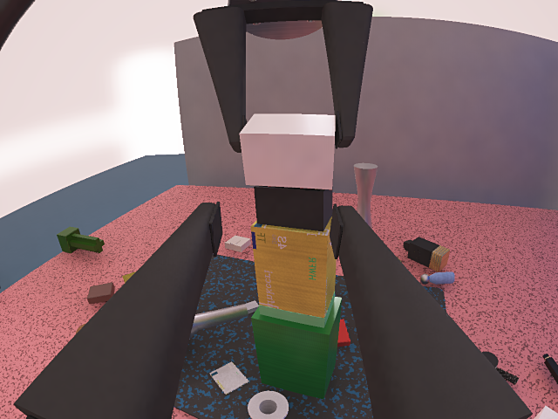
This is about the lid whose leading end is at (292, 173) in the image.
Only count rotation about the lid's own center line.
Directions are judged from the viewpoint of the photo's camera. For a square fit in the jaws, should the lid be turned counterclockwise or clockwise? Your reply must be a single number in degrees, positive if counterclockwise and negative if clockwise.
10.2

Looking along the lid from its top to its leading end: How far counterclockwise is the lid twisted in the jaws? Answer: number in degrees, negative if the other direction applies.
-10.2
